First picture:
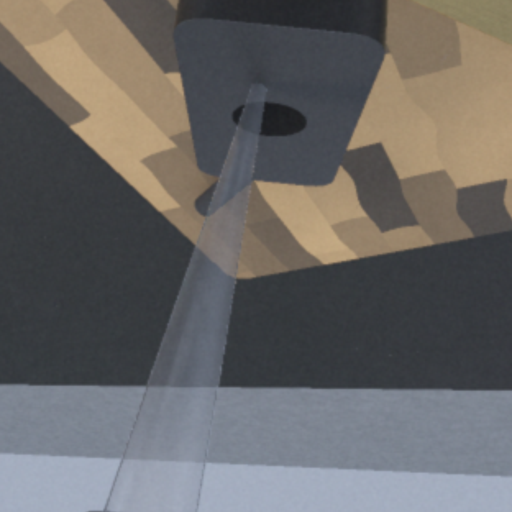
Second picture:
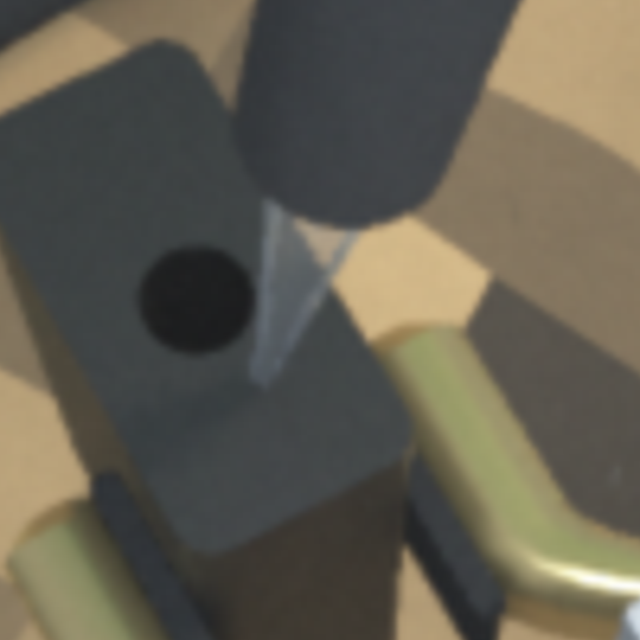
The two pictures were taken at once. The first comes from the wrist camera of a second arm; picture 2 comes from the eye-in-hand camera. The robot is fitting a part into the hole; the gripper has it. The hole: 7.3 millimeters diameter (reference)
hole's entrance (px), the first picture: (269, 120)
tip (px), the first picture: (259, 87)
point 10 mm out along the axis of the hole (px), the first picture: (259, 218)
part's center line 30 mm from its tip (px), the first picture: (170, 438)
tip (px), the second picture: (263, 376)
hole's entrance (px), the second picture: (196, 299)
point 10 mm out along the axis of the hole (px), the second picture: (186, 238)
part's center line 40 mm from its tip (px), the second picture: (353, 98)
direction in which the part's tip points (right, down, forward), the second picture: [-0.20, 0.24, 0.95]
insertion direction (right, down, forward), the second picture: [-0.06, 0.25, 0.97]
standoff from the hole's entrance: 0.2 mm
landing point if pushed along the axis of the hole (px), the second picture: (263, 377)
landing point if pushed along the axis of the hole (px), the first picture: (259, 85)
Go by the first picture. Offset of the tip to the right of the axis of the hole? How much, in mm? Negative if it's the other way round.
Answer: -1.2
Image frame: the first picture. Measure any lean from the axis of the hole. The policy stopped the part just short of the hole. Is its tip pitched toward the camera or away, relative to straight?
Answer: Its tip is pitched away from the camera.
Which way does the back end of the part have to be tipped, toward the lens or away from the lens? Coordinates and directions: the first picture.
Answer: Away from the lens
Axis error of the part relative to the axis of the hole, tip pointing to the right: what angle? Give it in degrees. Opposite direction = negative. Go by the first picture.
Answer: 7
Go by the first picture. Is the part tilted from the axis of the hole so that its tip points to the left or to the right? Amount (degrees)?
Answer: right, 7°
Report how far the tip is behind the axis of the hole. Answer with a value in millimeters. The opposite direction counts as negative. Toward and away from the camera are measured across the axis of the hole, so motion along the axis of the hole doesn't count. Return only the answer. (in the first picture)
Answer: -6.5
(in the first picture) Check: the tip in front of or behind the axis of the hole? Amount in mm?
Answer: in front, 6.5 mm
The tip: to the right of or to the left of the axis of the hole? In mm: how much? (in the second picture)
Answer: right, 3.4 mm
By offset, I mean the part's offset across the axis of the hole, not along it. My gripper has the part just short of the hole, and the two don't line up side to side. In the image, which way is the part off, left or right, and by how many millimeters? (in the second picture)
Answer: Right, 3.4 mm
